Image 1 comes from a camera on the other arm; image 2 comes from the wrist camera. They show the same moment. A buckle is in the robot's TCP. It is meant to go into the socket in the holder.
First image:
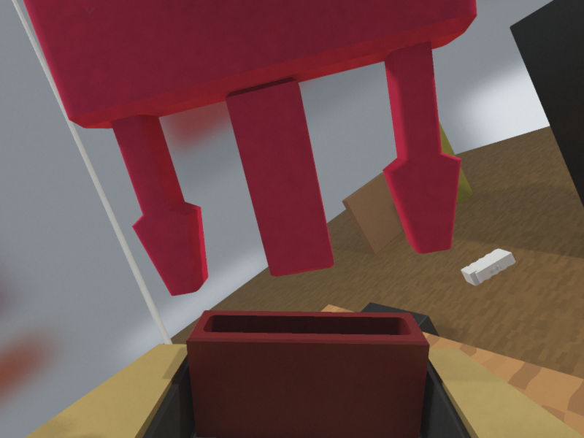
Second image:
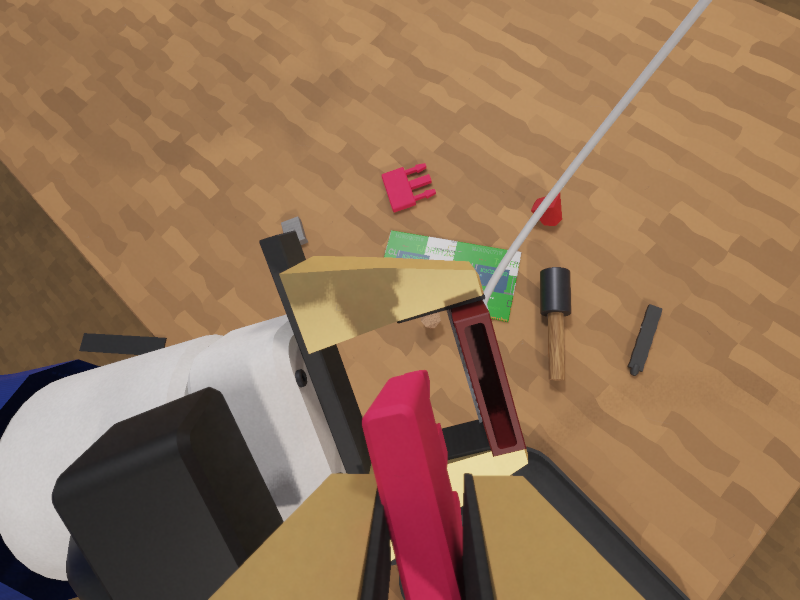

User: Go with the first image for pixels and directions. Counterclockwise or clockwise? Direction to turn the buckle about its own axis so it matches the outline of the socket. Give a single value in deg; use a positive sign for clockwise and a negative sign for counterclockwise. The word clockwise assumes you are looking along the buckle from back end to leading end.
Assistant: -2.1

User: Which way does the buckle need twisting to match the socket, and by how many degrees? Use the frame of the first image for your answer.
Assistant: Counterclockwise, 2.1°

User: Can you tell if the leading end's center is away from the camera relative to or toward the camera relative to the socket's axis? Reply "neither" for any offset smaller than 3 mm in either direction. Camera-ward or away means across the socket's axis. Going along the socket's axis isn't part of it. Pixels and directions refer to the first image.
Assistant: Toward

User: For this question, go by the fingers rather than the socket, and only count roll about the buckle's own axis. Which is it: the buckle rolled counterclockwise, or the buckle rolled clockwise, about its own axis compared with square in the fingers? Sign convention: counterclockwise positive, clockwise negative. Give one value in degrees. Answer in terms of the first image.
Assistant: 13.5
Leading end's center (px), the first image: [303, 265]
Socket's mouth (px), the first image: [306, 324]
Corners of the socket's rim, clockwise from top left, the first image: [210, 314], [403, 317], [413, 335], [201, 332]
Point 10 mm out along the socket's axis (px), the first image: [306, 274]
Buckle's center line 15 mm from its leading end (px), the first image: [275, 140]
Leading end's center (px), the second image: [434, 439]
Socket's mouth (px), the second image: [491, 388]
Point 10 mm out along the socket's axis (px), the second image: [497, 405]
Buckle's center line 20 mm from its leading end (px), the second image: [429, 477]
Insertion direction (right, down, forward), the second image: [0.05, -0.23, 0.97]
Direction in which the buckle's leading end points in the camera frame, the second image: [0.12, -0.04, 0.99]
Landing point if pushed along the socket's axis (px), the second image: [433, 402]
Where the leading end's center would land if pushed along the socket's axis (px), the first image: [303, 394]

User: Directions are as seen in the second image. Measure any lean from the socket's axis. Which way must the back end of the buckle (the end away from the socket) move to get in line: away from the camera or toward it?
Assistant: Away from the camera

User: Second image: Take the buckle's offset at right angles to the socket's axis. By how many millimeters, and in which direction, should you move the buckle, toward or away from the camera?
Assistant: 1.3 mm toward the camera

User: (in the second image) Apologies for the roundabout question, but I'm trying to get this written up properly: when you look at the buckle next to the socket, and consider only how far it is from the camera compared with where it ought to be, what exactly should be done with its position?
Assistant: Move it closer to the camera
